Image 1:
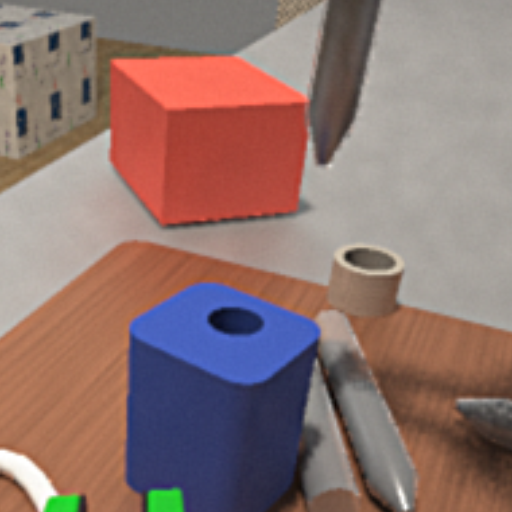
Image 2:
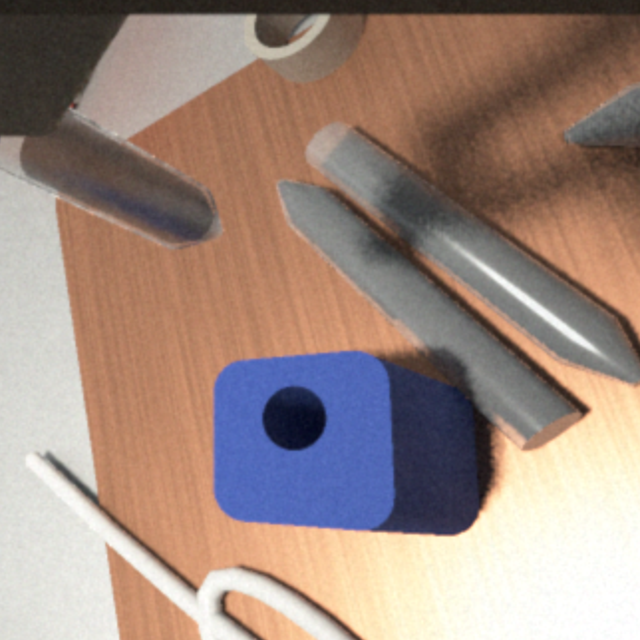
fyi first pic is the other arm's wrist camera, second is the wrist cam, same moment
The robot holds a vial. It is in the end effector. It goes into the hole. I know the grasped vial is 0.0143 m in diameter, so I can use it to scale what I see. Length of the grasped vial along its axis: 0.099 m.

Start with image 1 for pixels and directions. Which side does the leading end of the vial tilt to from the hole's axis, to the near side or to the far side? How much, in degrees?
far side, 1 deg
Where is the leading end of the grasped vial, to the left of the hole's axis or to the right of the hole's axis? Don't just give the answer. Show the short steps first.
Leading end at (321, 165), hole at (235, 320)
Gap along the axis ≈ 32.9 mm
Pushed straight in, it lands at (303, 275)
Its miss has a component of 60.1 px right
Scale that way ≈ 3.61 px/mm
Offset = 60.1 / 3.61 = 16.6 mm
Final answer: right
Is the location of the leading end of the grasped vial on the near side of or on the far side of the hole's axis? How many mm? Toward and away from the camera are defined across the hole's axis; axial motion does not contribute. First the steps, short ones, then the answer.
Image 1: leading end at (321, 165), hole at (235, 320)
Image 2: leading end at (215, 232), hole at (293, 418)
Let g be the gap along the axis, d the offset away from image 1's camera, and s the offset to the right in image 1
s ≈ 16.6 mm
In image 1 it looks 44.1 mm out along the axis: 0.87 g + 0.5 d - 0.02 s = 44.1
In image 2 it looks -34.8 mm across the axis (down is positive): -0.74 d - 0.67 s = -34.8
Solving: g = 32.7 mm, d = 32.0 mm
Final answer: far side, 32.0 mm
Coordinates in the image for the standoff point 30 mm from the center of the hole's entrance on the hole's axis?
(248, 213)
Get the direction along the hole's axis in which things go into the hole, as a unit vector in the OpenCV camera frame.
[-0.05, 0.82, 0.57]
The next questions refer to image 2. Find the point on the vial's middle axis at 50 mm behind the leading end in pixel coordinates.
(66, 155)
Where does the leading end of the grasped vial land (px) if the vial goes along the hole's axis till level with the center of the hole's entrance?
(290, 268)
